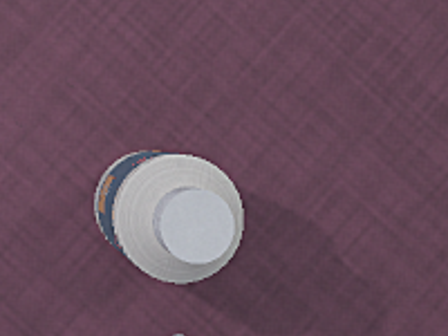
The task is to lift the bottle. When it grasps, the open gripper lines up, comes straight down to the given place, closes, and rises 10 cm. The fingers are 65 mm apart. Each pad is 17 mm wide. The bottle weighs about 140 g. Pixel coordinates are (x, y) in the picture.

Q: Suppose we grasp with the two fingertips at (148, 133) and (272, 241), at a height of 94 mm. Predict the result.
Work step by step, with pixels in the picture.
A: Way in: clear.
The fingers overlap it by 22 mm from their tips.
They meet a corner or a slope.
That's too steep for friction to hold.
Answer: It slips out of the fingers as they lift.
